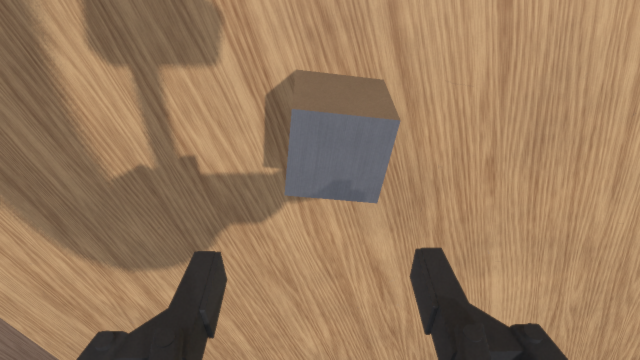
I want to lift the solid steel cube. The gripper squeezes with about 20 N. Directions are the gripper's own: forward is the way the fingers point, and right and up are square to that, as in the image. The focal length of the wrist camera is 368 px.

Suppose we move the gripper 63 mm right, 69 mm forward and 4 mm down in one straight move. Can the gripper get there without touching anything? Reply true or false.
false

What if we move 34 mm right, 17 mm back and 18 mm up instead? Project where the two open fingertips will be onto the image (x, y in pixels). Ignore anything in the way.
(329, 267) and (563, 263)
